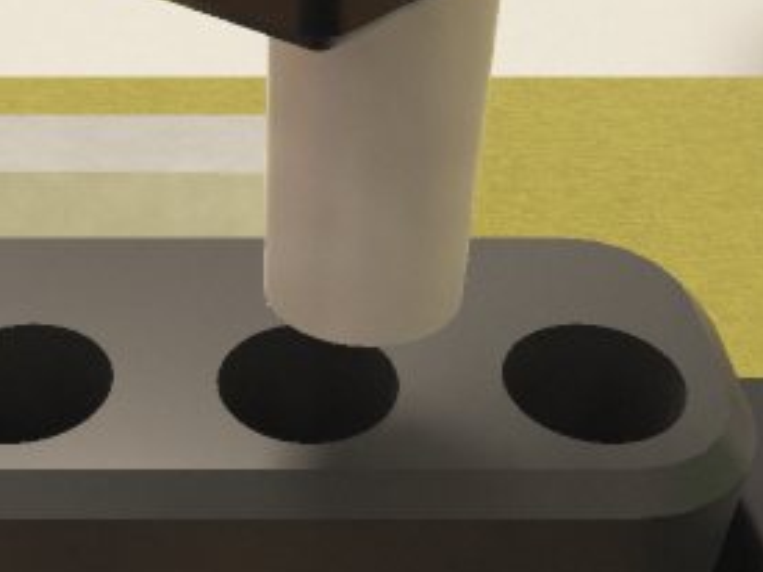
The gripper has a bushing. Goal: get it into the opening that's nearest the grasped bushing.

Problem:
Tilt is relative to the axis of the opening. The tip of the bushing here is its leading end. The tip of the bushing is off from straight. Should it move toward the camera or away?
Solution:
away
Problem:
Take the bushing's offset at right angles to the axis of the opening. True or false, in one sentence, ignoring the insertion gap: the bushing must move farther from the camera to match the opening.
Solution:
True, it must move farther from the camera.
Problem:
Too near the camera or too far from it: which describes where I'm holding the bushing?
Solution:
Too near the camera.
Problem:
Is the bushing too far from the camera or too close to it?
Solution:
Too close to the camera, by 2.6 mm.
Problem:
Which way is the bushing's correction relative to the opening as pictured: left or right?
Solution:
Left
